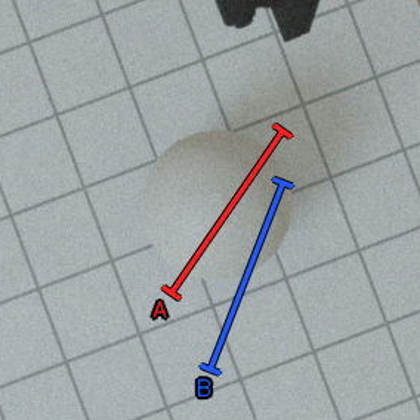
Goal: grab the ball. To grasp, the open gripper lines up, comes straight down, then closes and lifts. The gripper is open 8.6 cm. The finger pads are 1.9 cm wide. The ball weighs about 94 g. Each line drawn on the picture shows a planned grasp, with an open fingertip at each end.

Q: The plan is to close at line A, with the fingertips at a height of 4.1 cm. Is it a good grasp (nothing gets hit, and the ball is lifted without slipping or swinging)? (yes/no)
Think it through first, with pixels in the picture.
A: Open fingertips: (171, 293) and (282, 131)
Way in: clear.
The fingers overlap it by 2.6 cm from their tips.
Width at the pads: 6.4 cm
Once gripped, the pads press on it about 10° from head-on.
Weight: about 94 g
Center of mass: (217, 205), 0.6 cm horizontally from the middle of where it's gripped
The pads can hold that.
Answer: yes
